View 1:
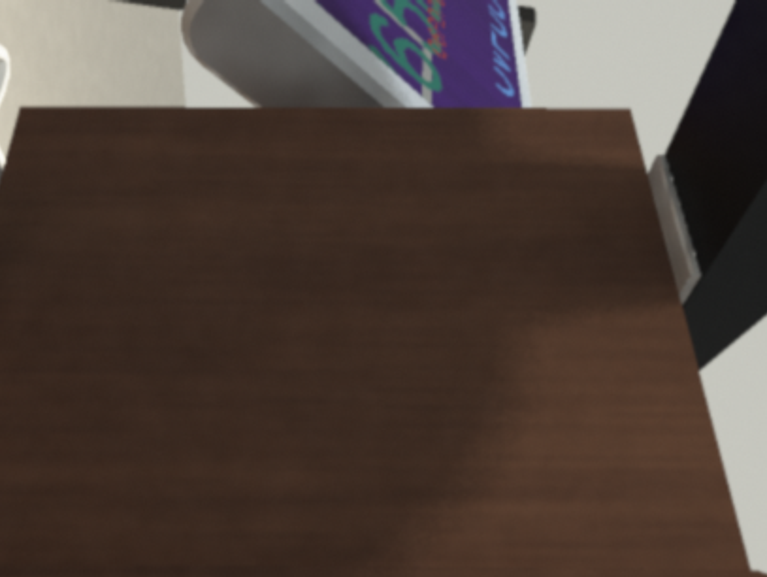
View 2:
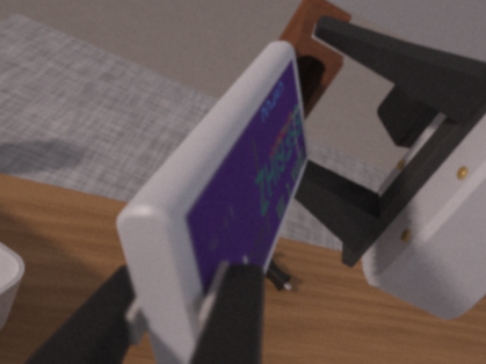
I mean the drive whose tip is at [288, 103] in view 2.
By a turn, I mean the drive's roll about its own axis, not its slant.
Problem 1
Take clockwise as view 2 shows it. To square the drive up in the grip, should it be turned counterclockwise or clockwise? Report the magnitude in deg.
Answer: 6° clockwise
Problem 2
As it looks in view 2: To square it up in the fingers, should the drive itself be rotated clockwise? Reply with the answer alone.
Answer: Yes
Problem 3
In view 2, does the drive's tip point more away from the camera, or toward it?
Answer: Away
